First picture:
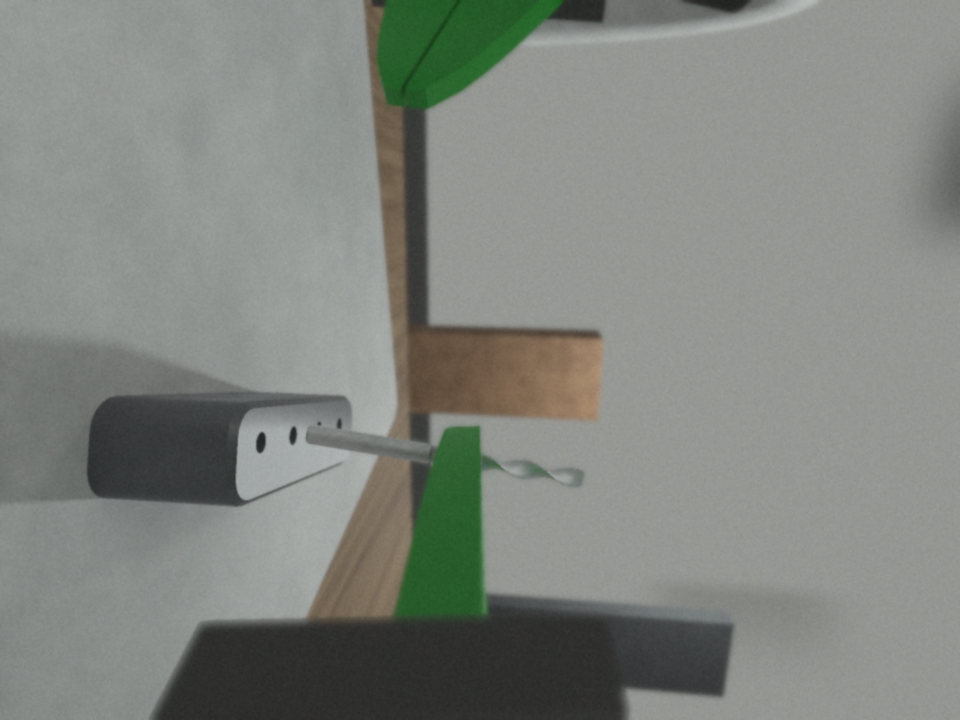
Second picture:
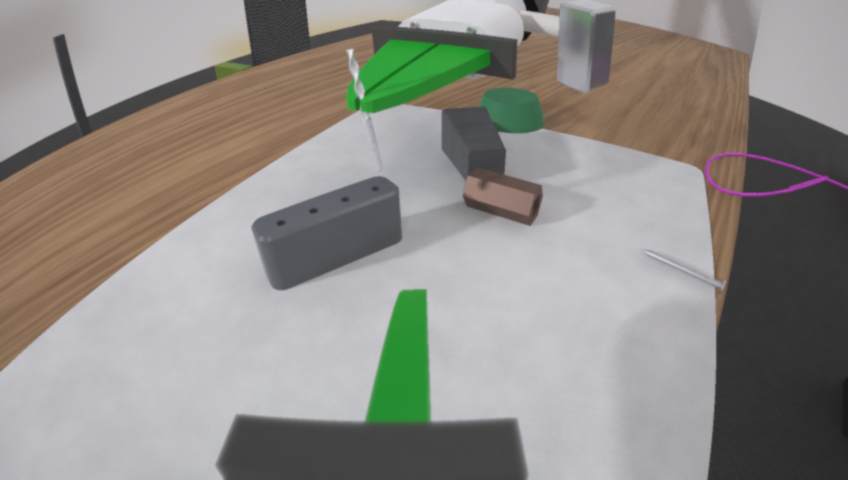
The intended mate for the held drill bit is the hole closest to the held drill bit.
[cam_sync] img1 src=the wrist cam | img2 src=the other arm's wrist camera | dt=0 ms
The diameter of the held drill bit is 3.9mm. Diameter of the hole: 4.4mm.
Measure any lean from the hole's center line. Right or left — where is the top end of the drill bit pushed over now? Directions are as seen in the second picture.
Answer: It is pushed over to the left.
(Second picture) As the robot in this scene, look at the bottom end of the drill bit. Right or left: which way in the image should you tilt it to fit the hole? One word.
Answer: left
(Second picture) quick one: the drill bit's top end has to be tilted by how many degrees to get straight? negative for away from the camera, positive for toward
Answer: +4°
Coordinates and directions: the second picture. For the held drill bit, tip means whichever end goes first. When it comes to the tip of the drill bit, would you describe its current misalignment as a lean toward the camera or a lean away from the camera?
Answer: Toward
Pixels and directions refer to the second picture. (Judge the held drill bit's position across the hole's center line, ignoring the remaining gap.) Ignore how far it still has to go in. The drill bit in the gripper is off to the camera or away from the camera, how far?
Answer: To the camera, 1.5 mm.
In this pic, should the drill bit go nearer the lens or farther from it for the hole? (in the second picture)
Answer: Farther
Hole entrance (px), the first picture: (261, 442)
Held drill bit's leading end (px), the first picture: (308, 433)
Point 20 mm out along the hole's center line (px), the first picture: (356, 447)
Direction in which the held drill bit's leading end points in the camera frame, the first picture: [-0.99, -0.16, 0.00]
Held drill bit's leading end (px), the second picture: (379, 169)
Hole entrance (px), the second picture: (375, 188)
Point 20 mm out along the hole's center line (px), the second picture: (371, 149)
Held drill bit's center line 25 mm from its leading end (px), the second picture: (366, 117)
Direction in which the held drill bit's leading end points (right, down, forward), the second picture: [0.18, 0.82, 0.55]
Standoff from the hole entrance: 10.5 mm
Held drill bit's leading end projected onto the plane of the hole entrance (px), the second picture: (381, 189)
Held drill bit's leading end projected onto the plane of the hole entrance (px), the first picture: (258, 431)
